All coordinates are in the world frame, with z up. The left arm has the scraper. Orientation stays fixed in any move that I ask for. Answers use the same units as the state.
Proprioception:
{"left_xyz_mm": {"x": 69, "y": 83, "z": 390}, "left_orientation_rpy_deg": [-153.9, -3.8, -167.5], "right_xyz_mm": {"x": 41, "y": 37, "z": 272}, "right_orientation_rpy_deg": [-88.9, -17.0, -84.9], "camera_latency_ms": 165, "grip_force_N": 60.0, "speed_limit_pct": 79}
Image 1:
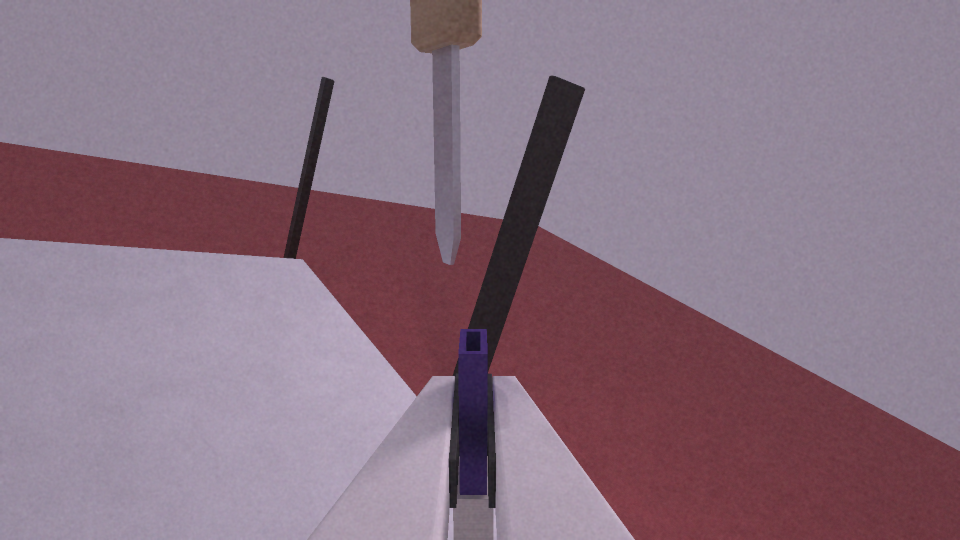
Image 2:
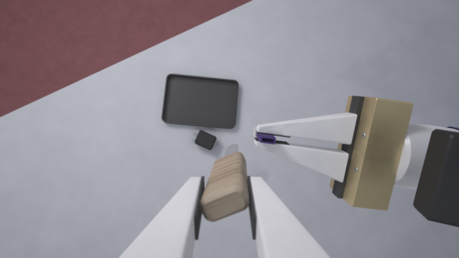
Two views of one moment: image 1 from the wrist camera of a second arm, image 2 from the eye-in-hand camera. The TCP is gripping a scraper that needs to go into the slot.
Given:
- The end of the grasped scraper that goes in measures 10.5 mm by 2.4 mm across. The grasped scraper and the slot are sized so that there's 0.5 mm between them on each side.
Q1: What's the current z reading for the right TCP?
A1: 272 mm
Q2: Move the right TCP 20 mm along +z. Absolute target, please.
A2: {"x": 41, "y": 37, "z": 292}
